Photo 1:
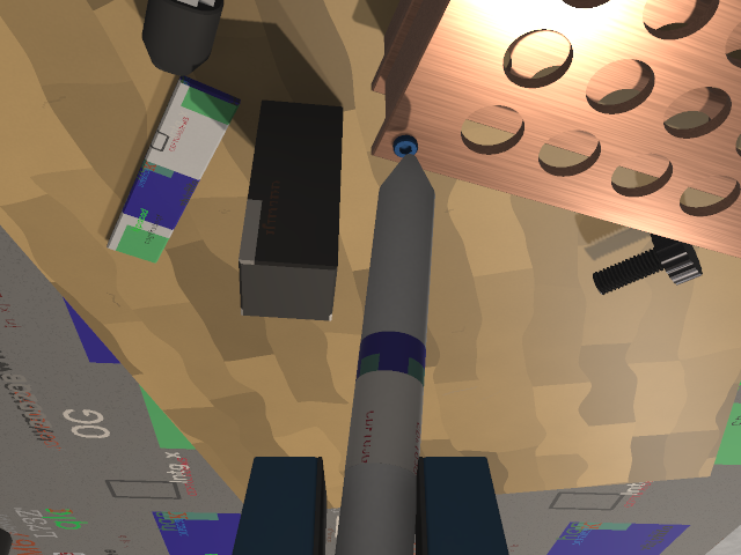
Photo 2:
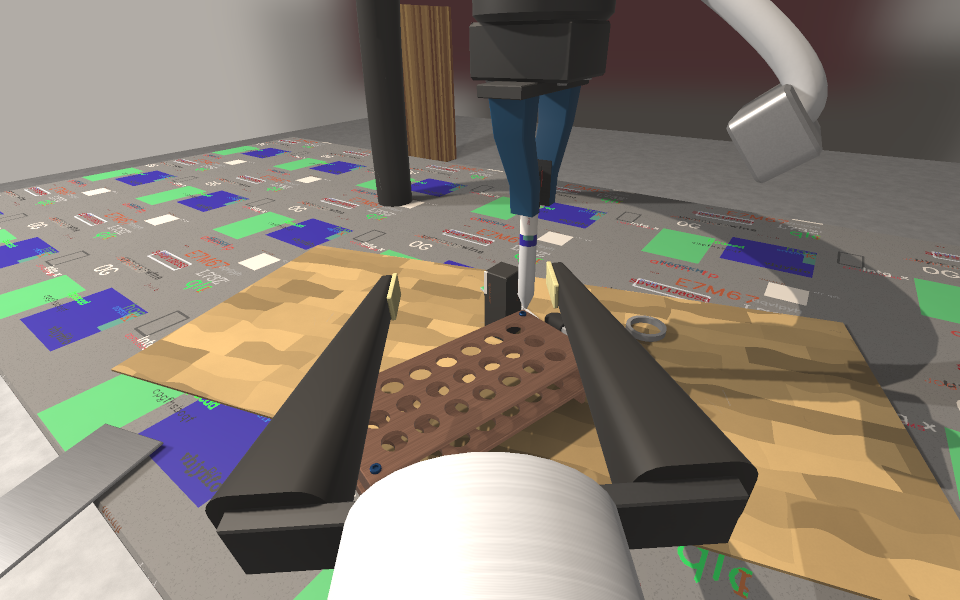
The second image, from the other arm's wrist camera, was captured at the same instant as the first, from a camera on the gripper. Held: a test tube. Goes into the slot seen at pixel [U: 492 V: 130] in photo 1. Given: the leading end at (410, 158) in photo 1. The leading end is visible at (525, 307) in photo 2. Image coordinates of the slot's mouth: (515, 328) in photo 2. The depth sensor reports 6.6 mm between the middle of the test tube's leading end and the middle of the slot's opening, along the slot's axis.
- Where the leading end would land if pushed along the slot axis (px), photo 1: (409, 137)
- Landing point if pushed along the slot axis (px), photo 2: (524, 315)
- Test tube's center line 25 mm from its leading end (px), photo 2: (526, 272)

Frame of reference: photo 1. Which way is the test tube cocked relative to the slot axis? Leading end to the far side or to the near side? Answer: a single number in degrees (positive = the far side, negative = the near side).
-2

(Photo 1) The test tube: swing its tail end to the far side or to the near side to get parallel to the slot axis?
Near side

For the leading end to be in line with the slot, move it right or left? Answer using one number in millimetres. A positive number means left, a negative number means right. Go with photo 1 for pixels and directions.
-17.0

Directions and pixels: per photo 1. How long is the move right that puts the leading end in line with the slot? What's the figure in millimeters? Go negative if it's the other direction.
+17.0
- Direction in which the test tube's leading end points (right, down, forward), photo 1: [0.10, -0.80, 0.59]

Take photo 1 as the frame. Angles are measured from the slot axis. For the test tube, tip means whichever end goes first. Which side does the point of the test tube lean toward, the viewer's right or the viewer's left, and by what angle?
The viewer's right, 6°

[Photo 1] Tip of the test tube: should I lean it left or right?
Left.
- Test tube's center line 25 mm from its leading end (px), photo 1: (401, 256)
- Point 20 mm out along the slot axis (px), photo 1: (503, 200)
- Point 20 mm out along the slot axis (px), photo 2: (516, 302)
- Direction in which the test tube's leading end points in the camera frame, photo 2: [0.00, 0.91, 0.41]

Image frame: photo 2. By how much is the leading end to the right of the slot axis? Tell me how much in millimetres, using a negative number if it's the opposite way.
+6.1
